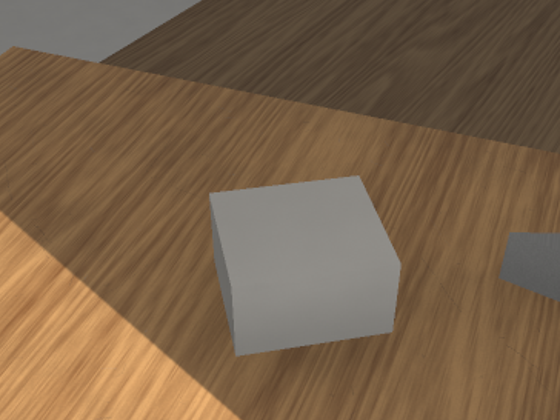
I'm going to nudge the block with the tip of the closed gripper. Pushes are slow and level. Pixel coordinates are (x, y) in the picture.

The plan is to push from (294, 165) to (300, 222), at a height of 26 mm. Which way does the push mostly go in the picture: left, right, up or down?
down

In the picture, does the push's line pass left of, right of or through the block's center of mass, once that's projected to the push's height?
Through it

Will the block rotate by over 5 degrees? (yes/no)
no
